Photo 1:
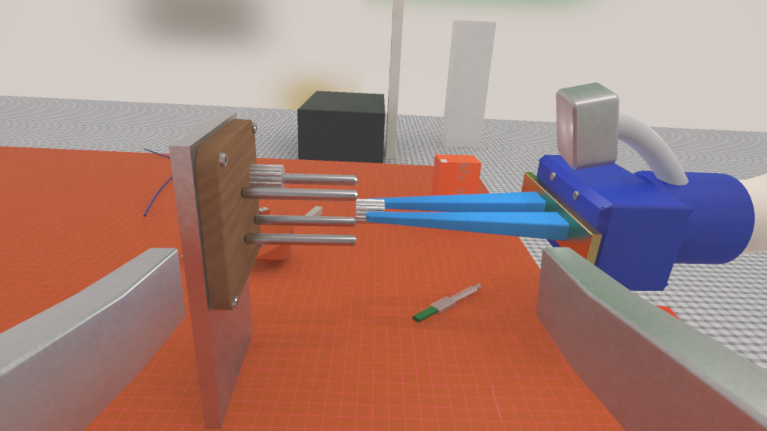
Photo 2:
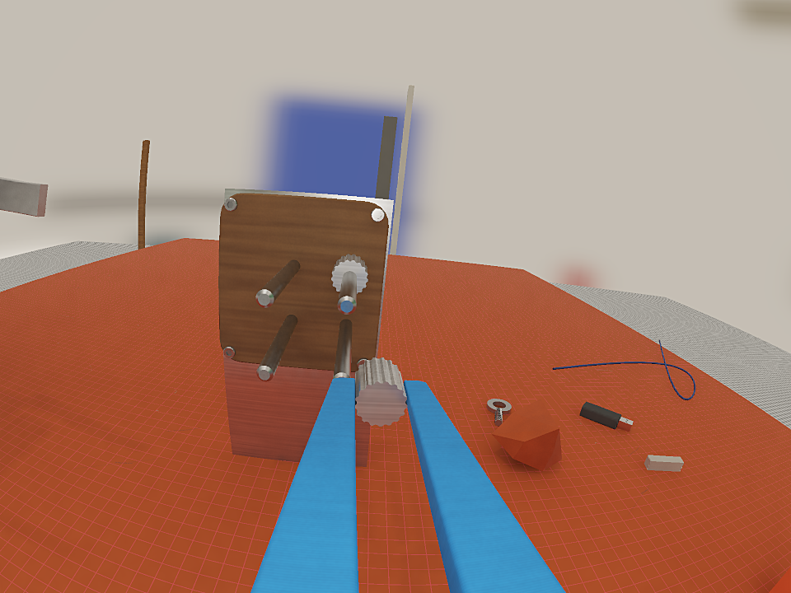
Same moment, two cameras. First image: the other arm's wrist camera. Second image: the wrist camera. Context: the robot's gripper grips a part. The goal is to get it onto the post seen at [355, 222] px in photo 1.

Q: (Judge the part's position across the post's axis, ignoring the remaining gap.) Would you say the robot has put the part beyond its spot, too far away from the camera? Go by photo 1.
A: Yes
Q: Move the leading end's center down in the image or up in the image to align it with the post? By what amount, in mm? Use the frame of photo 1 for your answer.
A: 6.5 mm down
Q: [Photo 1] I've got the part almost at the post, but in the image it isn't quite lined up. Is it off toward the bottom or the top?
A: top
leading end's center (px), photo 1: (356, 211)
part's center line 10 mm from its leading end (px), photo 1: (372, 211)
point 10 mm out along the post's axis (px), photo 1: (372, 222)
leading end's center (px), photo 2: (377, 378)
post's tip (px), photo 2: (341, 381)
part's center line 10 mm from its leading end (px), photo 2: (379, 393)
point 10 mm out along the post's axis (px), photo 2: (340, 397)
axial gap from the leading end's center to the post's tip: 0.2 mm
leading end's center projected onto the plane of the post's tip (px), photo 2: (377, 378)
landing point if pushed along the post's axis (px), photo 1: (355, 211)
